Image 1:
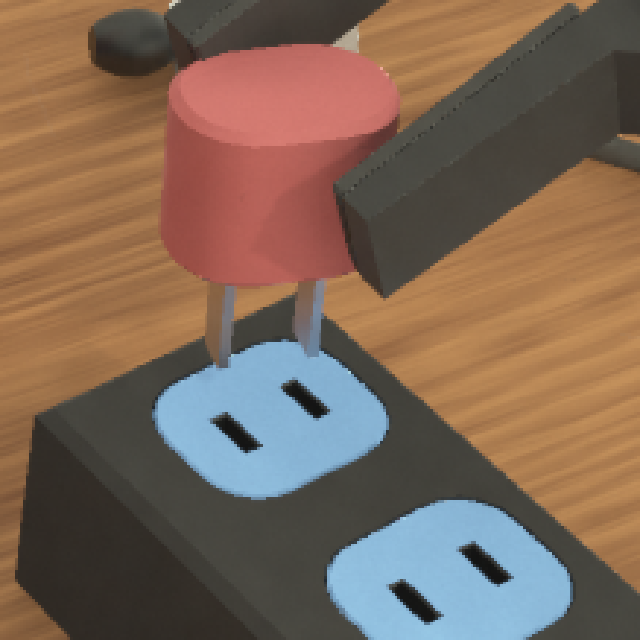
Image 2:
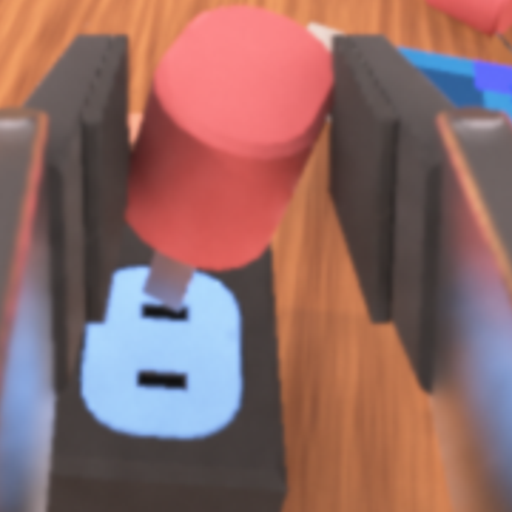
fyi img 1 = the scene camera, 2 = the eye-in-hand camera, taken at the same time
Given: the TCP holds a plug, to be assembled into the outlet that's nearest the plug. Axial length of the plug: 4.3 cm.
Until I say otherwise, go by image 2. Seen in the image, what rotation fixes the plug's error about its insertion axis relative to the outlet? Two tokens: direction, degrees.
anticlockwise 23
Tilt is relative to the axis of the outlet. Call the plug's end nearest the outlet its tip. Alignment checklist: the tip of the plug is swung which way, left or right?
left
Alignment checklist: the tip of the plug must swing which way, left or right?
right
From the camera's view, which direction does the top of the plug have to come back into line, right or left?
Left
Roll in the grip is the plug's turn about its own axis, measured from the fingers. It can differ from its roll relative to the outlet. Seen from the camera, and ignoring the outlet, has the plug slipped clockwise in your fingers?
Yes
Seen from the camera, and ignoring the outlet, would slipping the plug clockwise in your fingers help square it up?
No
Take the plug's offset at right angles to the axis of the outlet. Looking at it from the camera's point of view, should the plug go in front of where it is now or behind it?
front
